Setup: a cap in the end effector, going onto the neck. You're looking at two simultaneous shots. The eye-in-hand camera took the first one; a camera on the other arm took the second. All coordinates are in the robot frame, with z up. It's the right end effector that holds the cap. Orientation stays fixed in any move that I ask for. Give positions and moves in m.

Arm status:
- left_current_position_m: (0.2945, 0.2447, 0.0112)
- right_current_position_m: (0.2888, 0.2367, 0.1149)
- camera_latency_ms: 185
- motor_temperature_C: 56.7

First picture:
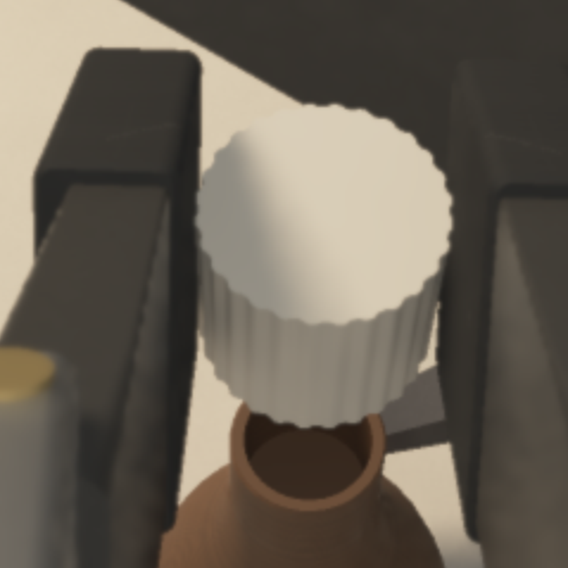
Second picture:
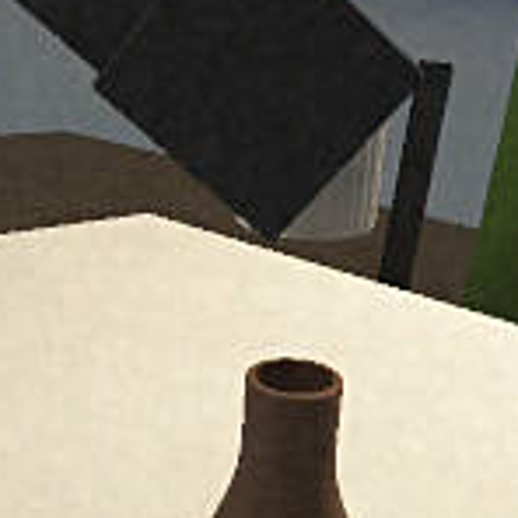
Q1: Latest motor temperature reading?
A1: 56.7 C

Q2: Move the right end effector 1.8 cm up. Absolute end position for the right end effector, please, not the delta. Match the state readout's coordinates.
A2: (0.2888, 0.2367, 0.1329)
